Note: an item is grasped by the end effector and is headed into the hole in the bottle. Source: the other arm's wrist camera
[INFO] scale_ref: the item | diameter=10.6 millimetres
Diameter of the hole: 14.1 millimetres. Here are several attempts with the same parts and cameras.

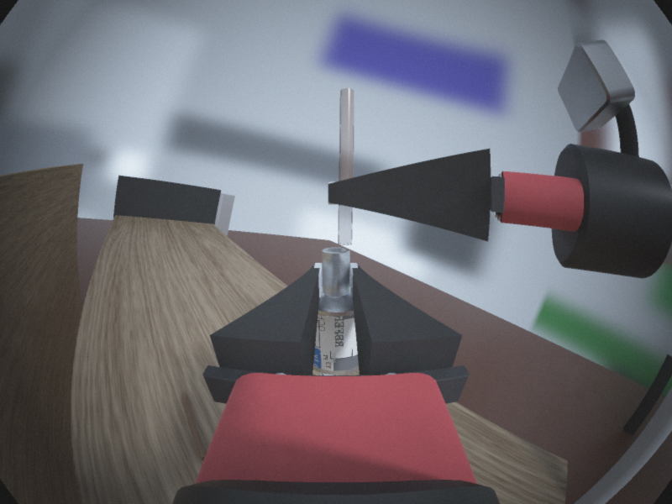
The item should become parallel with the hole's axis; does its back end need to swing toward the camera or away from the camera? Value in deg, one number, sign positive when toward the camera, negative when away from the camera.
0
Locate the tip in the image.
(344, 243)
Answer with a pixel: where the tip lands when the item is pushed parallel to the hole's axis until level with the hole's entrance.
(344, 246)
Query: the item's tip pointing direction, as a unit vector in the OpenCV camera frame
[-0.02, 0.98, 0.21]
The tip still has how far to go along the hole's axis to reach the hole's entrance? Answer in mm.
2.3 mm

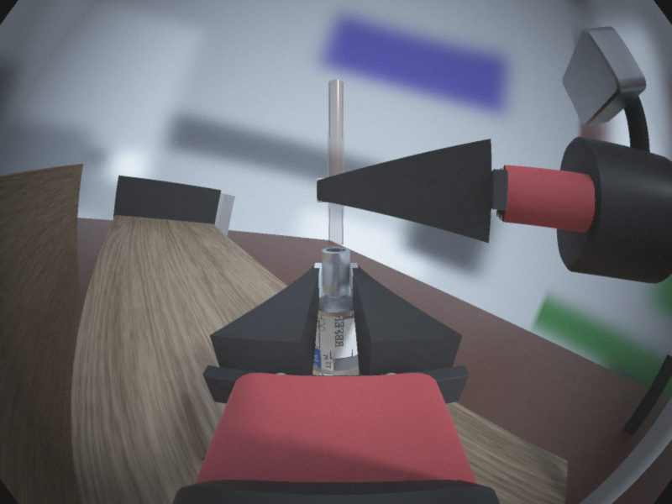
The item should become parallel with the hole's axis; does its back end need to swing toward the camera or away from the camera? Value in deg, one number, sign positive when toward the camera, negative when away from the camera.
0
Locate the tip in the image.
(335, 243)
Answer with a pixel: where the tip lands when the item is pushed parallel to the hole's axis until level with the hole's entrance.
(335, 249)
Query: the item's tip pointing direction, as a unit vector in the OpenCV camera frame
[0.00, 0.98, 0.21]
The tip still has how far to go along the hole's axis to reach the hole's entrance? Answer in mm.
4.2 mm

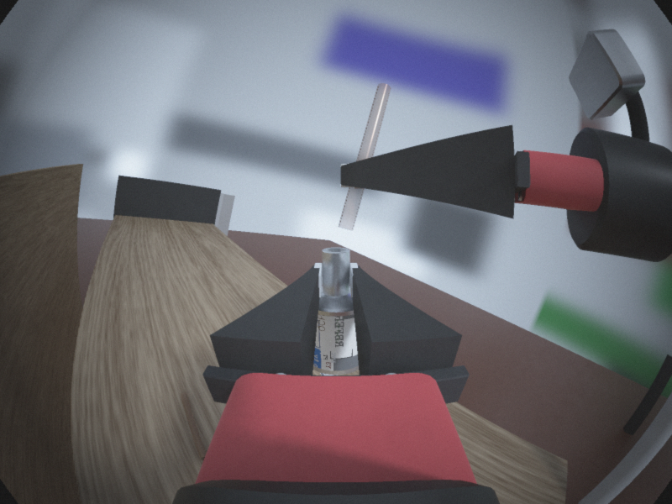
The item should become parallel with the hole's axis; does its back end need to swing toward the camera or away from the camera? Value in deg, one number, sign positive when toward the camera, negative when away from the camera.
8
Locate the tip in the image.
(345, 228)
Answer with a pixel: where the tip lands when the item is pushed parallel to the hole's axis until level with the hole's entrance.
(345, 249)
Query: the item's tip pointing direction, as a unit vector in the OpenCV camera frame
[-0.27, 0.96, 0.07]
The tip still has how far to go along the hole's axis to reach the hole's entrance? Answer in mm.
14.8 mm
